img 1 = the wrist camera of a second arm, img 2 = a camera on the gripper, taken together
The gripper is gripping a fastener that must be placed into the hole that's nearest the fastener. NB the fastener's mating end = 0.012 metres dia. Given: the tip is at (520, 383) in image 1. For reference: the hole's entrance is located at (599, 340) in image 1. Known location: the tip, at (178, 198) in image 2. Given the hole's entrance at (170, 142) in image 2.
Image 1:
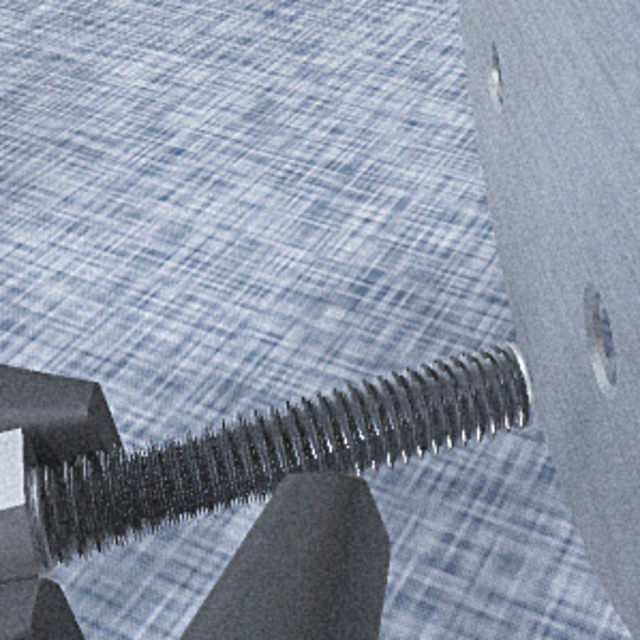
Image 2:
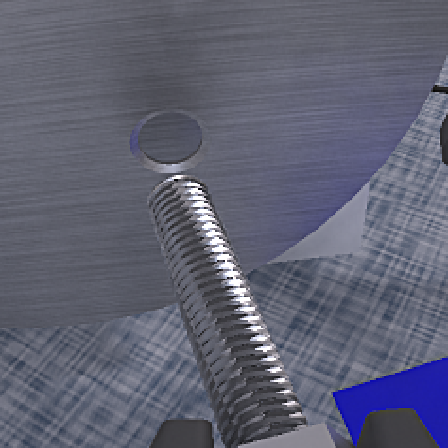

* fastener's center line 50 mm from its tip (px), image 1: (118, 497)
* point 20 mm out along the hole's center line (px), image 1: (450, 367)
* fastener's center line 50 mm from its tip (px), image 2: (260, 420)
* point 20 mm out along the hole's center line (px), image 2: (178, 212)
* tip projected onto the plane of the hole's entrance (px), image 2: (174, 162)
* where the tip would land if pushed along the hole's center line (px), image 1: (598, 368)
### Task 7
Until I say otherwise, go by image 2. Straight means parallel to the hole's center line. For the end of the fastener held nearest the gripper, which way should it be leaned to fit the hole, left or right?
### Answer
left
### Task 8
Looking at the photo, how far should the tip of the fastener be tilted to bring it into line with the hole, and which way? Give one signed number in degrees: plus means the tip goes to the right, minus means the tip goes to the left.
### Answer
9°
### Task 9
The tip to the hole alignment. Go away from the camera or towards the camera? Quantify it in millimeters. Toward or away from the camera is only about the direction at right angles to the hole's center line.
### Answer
towards, 5.1 mm
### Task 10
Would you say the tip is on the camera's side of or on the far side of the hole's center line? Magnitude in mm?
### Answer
far side, 5.1 mm
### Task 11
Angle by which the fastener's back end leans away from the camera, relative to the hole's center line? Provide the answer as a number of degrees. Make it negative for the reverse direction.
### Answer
-3
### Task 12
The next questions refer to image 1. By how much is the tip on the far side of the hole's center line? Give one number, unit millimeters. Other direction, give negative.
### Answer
3.6
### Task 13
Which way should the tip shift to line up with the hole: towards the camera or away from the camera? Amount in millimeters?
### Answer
towards, 3.6 mm
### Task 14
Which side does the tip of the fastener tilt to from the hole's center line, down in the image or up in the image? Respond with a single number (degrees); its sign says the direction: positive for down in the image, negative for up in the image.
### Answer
-5
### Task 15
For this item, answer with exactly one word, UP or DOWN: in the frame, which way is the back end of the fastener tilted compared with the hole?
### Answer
DOWN
